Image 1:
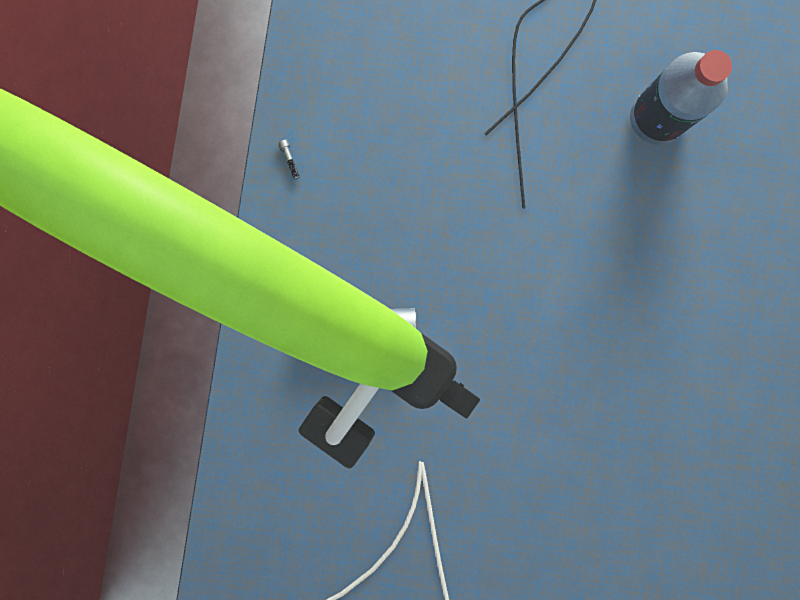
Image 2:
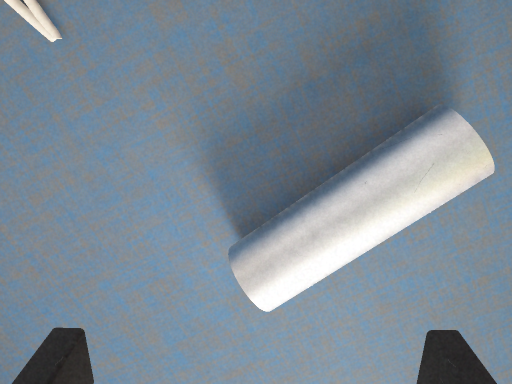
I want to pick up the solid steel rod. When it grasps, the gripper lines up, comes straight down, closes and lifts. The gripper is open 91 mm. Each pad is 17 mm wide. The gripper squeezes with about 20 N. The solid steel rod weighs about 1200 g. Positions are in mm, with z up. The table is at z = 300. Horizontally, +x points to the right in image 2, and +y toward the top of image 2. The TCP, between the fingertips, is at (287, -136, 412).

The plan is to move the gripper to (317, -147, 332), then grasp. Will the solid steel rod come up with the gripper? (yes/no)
no

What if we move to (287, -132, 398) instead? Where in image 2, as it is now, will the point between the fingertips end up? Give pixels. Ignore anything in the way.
(255, 313)

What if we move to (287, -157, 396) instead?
(255, 371)

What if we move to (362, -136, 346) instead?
(427, 244)

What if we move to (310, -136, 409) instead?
(339, 349)

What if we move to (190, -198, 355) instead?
(52, 367)

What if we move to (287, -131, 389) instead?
(255, 291)

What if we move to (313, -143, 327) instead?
(308, 238)
